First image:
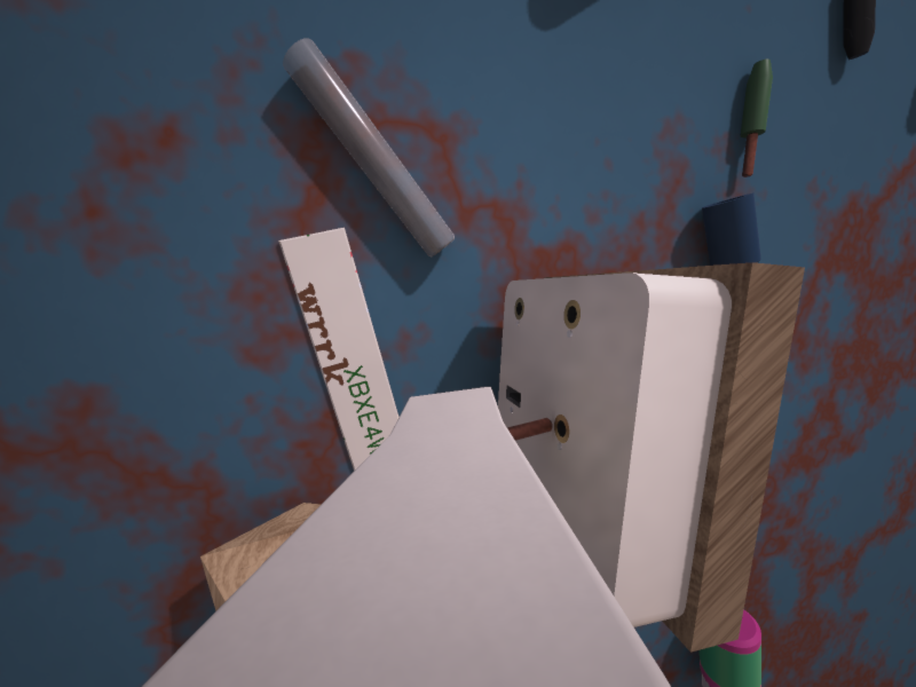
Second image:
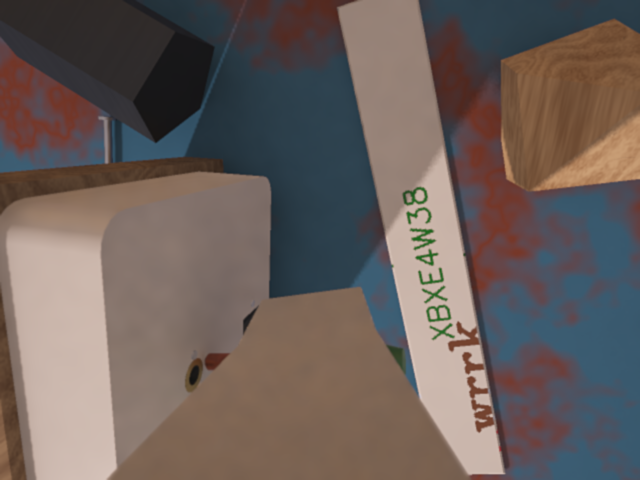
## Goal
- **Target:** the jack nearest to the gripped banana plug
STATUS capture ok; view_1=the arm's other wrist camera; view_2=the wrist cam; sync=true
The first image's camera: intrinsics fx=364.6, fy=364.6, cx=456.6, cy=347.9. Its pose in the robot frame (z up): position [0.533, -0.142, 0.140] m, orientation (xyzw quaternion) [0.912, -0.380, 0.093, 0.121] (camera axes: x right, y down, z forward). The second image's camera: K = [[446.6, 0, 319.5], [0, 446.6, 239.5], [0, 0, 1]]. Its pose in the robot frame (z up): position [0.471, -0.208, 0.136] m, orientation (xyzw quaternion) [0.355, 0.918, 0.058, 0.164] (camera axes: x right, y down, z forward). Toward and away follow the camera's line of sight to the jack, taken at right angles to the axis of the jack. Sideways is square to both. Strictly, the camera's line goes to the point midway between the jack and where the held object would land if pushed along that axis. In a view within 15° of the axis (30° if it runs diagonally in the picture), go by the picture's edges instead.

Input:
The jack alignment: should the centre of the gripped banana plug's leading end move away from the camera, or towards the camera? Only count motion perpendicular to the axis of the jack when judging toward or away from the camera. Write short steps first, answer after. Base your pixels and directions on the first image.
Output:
The first image: tip at (550, 424), jack at (561, 428)
The second image: tip at (207, 361), jack at (194, 375)
Let g be the gap along the axis, d the offset away from the first image's camera, and s the offset downward in the first image
s ≈ -1.5 mm
In the first image it looks 3.0 mm out along the axis: 0.86 g + 0.51 d = 3.0
In the second image it looks -3.5 mm across the axis (down is positive): -0.83 d - 0.55 s = -3.5
Solving: g = 0.4 mm, d = 5.2 mm
So: towards
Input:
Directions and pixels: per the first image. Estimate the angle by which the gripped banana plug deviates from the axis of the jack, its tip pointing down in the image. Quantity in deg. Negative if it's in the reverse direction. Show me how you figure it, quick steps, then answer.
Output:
Tip at (550, 424)
10 mm back along its center line: (518, 432)
If it were straight, that would be at (518, 425)
The difference has a component of 6.5 px down in the image
At about 3.65 px/mm, that's 6.5 / 3.65 = 1.8 mm
Its tail end leans asin(1.8 / 10) = 10° that way, so its tip points up in the image
So: -10
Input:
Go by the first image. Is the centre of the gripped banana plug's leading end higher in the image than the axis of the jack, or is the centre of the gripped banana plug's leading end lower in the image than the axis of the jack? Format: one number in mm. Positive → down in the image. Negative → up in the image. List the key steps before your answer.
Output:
Tip at (550, 424), jack at (561, 428)
Gap along the axis ≈ 0.4 mm
Pushed straight in, it lands at (551, 423)
Its miss has a component of 5.3 px up in the image
Scale that way ≈ 3.66 px/mm
Offset = 5.3 / 3.66 = 1.4 mm
So: -1.4
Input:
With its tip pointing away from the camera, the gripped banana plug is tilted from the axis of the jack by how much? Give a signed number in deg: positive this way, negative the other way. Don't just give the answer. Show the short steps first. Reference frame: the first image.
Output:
Tip at (550, 424)
10 mm back along its center line: (518, 432)
If it were straight, that would be at (518, 425)
The difference has a component of 0.9 px away from the camera
At about 1.49 px/mm, that's 0.9 / 1.49 = 0.6 mm
Its tail end leans asin(0.6 / 10) = 3° that way, so its tip points towards the camera
So: -3
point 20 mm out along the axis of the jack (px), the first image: (493, 432)
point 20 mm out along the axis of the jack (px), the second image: (276, 391)
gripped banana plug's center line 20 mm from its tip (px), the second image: (285, 362)
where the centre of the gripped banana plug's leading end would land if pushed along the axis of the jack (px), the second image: (206, 361)
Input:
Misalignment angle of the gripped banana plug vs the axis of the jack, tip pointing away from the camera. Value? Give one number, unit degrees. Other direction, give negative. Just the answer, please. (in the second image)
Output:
6
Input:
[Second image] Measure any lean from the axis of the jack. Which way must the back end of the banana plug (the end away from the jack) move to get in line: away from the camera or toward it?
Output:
Away from the camera
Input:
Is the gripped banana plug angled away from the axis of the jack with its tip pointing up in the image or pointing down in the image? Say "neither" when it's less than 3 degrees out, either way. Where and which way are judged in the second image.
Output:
down
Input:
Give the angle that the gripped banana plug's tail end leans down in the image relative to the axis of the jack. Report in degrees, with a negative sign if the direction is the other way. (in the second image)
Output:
-9
